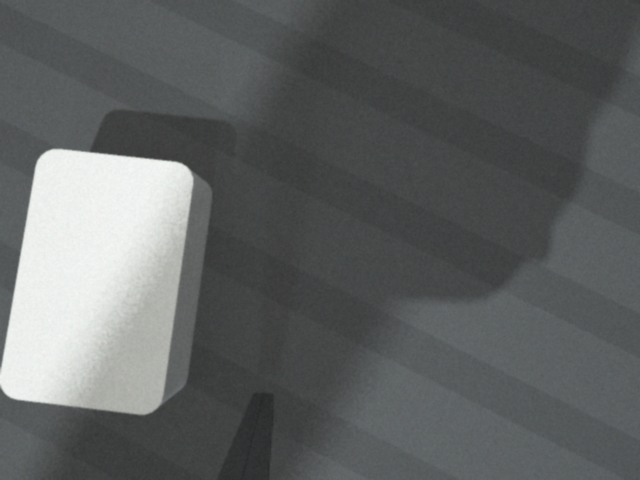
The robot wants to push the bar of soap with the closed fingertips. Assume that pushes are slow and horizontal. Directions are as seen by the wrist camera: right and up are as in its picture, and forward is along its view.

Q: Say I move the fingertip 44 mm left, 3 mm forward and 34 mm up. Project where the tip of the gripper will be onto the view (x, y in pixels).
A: [138, 295]

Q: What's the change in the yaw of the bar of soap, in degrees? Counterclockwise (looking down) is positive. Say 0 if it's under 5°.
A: -11

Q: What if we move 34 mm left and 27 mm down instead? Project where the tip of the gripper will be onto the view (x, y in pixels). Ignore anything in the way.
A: [163, 475]

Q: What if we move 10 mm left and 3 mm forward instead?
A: [237, 394]

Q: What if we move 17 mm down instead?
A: [264, 448]
